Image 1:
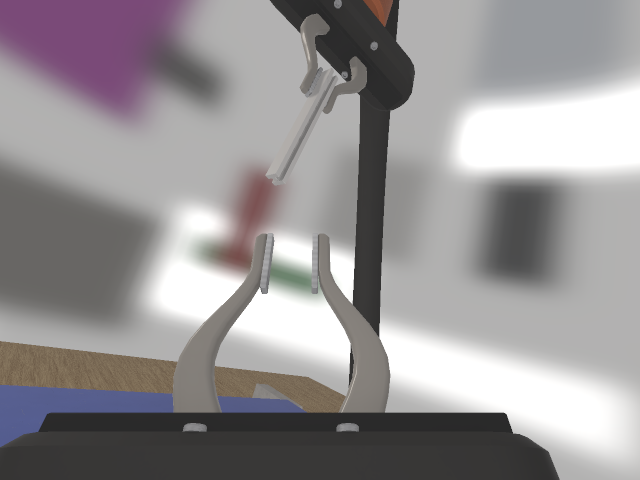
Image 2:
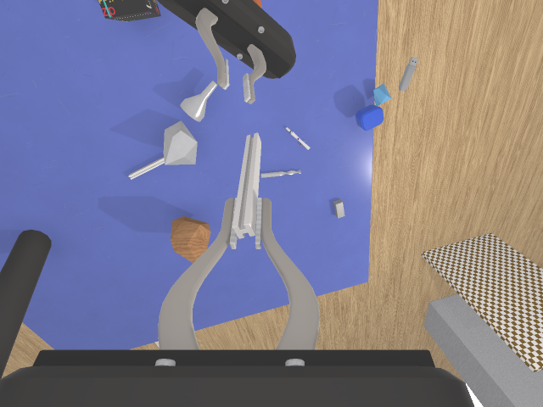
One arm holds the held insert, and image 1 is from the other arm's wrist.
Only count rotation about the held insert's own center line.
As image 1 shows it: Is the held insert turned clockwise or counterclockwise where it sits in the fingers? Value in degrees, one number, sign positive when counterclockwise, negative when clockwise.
-17
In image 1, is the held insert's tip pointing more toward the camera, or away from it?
toward
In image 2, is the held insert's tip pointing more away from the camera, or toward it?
away
